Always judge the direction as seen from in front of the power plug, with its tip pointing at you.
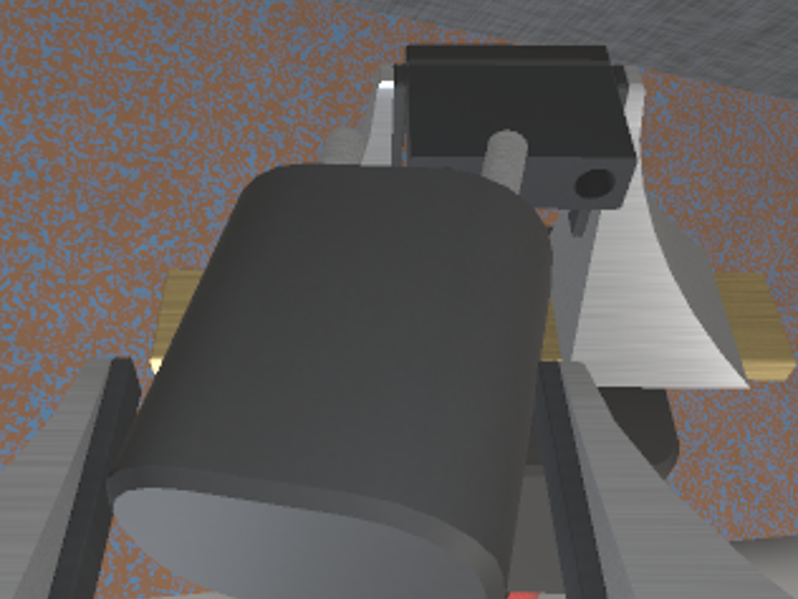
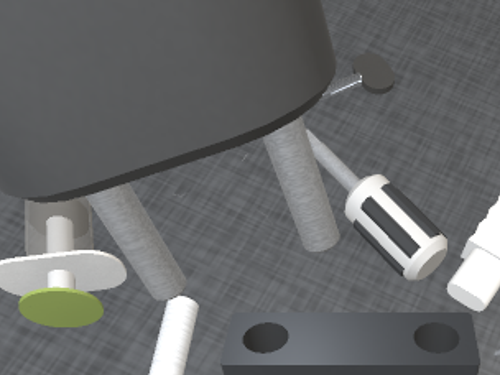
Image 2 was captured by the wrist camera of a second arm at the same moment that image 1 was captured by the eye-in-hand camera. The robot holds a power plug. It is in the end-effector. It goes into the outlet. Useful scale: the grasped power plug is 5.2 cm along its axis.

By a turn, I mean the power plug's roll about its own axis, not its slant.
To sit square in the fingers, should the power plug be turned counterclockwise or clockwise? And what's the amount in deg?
Counterclockwise, 10°
